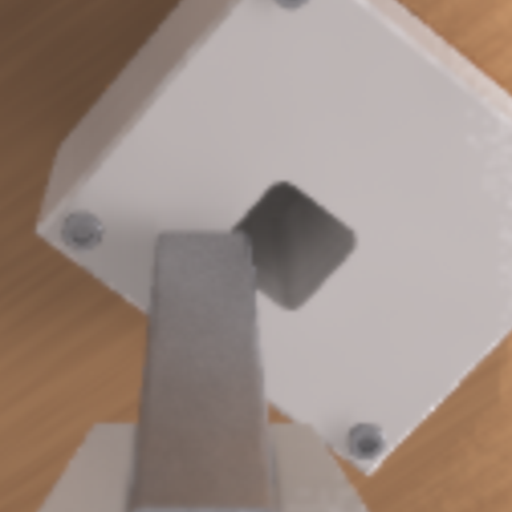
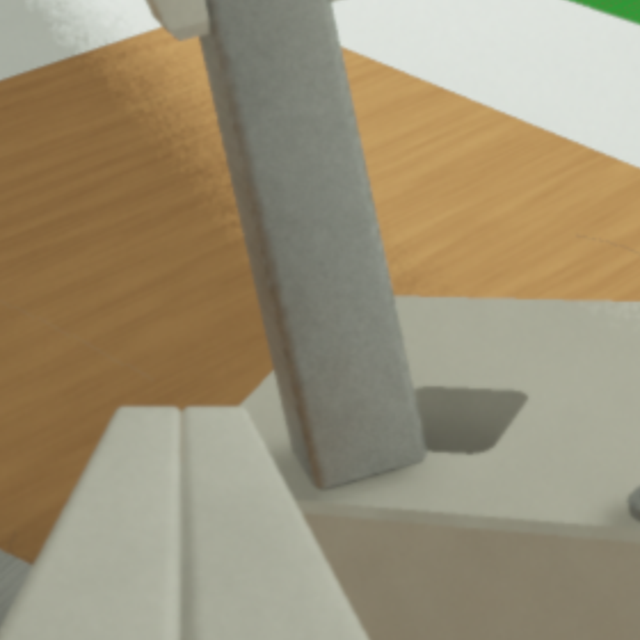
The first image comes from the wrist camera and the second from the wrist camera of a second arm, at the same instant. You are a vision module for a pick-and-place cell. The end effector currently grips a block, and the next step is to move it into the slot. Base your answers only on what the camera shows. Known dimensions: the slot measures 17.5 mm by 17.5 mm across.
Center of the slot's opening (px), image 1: (287, 246)
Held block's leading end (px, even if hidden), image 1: (203, 273)
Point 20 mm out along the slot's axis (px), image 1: (296, 298)
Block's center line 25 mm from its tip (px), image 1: (203, 335)
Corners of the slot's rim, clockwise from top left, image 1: (280, 174), (364, 239), (293, 316), (209, 254)
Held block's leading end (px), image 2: (359, 455)
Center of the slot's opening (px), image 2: (448, 418)
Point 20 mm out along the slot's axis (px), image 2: (422, 277)
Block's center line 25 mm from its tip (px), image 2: (319, 273)
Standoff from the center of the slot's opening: 0.5 mm
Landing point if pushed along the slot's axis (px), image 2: (359, 459)
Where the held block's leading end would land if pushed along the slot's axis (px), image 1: (203, 272)
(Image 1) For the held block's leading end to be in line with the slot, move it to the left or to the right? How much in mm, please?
13.8 mm right
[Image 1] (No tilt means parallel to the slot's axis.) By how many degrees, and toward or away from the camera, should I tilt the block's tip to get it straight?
3 degrees, toward the camera.
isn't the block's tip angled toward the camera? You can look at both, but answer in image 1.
no
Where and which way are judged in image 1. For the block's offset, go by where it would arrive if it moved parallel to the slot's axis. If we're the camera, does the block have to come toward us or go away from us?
toward us
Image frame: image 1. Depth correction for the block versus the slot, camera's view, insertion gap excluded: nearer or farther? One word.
nearer
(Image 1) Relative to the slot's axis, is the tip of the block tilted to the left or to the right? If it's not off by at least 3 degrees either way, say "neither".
neither
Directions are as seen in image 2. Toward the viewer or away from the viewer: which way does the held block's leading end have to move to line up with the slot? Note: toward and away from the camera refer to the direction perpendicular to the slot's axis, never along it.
Away
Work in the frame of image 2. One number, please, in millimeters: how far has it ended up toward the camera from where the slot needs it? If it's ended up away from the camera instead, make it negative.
+7.1 mm
